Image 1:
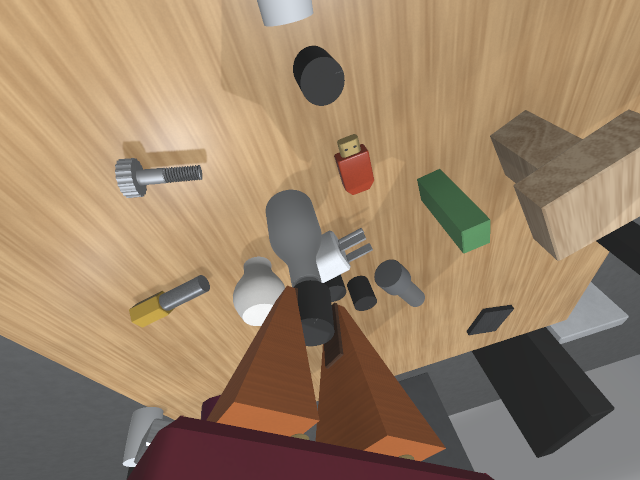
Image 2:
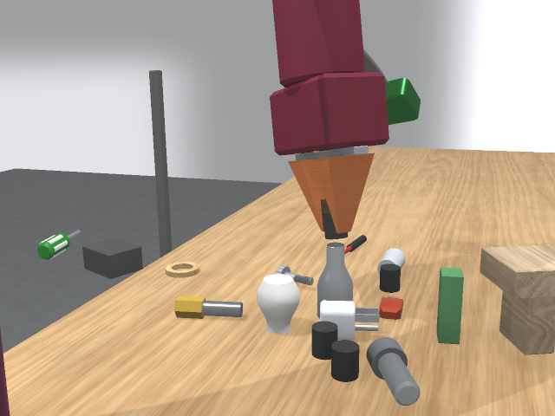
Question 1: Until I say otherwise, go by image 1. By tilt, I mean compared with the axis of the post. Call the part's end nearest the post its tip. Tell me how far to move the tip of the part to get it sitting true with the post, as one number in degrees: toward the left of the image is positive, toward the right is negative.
8°
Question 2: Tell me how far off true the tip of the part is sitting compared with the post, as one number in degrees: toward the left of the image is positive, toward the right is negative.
-8°
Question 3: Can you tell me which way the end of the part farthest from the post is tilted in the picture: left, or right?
Left
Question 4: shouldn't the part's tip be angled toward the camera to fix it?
yes
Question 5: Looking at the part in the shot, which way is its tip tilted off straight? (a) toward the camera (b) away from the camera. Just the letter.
b
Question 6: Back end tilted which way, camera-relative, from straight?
Toward the camera.
